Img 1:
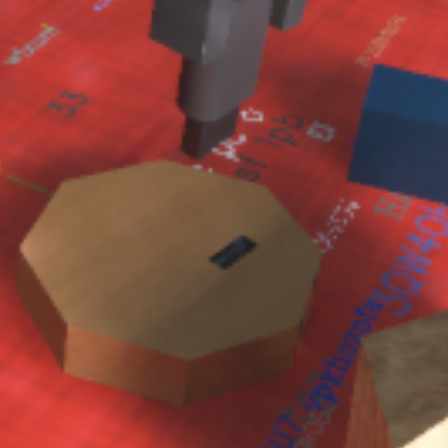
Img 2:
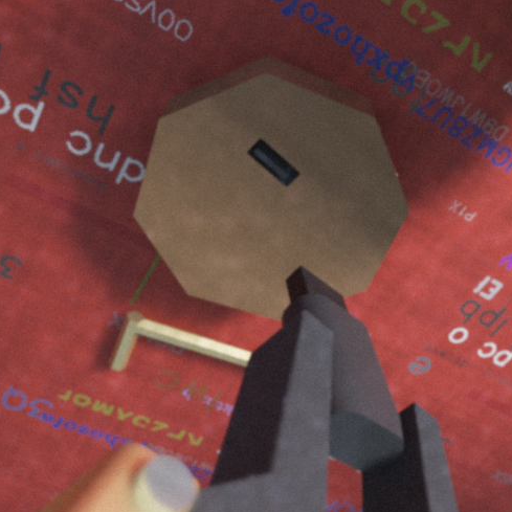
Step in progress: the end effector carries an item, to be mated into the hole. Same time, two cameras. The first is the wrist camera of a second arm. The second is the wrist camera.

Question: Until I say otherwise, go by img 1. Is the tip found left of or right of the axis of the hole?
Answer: left

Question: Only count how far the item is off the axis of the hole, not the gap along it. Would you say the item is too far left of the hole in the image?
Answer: Yes

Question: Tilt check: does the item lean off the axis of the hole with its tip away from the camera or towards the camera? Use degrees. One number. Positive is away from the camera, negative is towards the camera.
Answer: +7

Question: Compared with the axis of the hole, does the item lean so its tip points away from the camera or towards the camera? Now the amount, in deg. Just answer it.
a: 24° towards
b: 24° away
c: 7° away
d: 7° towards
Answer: c

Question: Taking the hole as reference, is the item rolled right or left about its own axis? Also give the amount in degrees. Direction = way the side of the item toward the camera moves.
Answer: 0°

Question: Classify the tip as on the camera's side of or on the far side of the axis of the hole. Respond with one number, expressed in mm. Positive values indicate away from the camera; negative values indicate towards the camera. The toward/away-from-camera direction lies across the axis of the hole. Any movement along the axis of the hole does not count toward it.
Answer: -10

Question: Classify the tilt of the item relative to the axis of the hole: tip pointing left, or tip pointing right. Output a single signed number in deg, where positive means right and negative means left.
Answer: -2
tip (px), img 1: (207, 142)
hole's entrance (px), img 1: (233, 252)
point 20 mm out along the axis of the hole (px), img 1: (245, 178)
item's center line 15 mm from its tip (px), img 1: (217, 84)
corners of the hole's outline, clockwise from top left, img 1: (207, 259), (241, 234), (259, 244), (225, 270)
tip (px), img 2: (314, 287)
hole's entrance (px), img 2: (273, 163)
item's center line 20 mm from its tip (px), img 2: (333, 355)
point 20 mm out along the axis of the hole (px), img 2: (271, 204)
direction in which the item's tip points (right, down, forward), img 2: [-0.20, -0.58, 0.79]
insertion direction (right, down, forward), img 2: [-0.07, -0.59, 0.80]
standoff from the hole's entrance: 35 mm
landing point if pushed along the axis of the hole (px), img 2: (310, 204)
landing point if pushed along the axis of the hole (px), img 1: (188, 276)

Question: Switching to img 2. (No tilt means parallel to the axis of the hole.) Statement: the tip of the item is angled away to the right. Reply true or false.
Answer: false

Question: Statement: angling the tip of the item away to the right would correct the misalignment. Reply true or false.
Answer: true
